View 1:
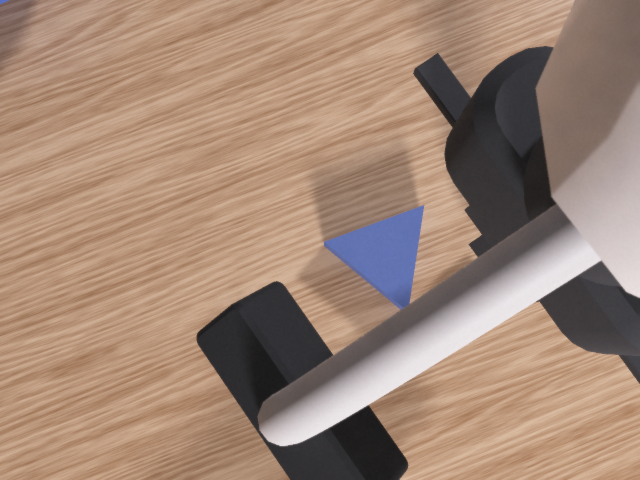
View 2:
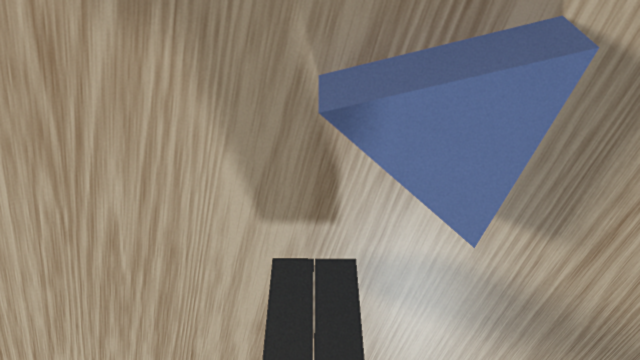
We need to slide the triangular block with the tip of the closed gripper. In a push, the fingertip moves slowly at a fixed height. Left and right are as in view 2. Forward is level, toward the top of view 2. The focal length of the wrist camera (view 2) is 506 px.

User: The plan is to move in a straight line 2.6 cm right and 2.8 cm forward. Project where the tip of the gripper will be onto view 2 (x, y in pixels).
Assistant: [455, 167]

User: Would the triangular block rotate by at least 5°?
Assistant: Yes.

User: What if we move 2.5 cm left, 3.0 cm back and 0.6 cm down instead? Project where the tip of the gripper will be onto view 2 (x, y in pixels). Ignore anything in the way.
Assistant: [218, 333]
